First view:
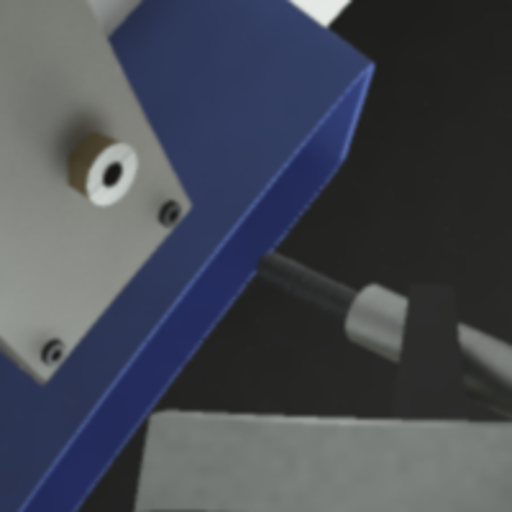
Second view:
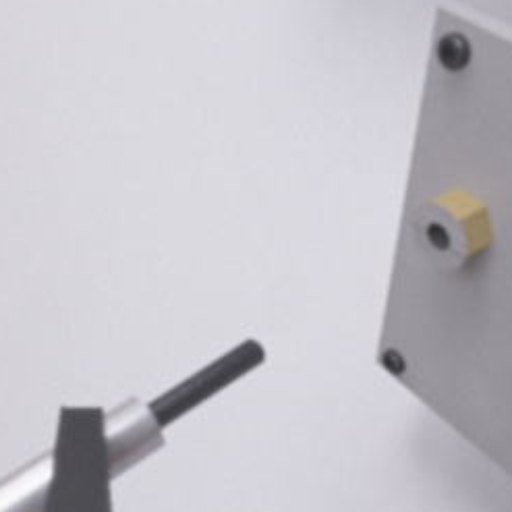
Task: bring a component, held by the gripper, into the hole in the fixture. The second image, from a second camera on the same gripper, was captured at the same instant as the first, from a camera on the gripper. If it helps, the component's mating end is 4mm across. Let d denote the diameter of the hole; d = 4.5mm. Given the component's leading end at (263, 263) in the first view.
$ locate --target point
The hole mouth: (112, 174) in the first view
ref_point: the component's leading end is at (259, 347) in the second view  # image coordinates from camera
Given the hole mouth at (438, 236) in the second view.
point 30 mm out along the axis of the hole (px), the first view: (252, 257)
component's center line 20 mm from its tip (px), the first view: (377, 319)
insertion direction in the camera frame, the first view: [-0.85, -0.41, 0.32]
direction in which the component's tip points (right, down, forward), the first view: [-0.84, -0.33, 0.42]
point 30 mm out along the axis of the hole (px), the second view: (275, 327)
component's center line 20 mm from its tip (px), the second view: (135, 429)
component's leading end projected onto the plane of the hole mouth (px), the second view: (439, 247)
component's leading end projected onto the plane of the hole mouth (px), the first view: (106, 171)
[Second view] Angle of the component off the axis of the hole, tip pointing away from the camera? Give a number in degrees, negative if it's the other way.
-6
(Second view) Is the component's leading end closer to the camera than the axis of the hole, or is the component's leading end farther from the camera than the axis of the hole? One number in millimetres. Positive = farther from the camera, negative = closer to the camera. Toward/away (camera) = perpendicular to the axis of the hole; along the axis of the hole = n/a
1
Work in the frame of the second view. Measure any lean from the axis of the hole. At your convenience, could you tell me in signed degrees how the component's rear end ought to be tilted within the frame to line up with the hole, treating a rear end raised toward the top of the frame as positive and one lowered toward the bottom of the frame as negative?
+4°
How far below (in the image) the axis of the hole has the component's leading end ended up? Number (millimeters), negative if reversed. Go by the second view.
1
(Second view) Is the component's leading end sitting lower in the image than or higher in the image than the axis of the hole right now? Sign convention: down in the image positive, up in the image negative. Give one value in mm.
1
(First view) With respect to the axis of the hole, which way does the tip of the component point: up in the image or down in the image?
down
